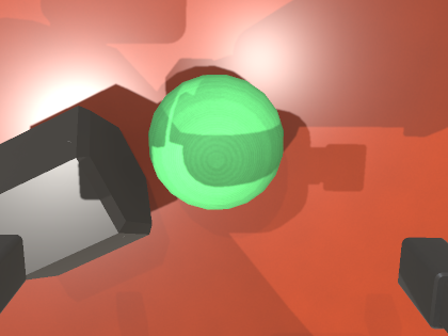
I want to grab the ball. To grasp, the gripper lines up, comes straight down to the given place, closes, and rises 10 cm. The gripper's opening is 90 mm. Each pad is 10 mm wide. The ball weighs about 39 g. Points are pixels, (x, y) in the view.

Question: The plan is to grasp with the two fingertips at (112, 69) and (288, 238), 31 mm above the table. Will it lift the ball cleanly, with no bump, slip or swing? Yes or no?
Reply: Yes
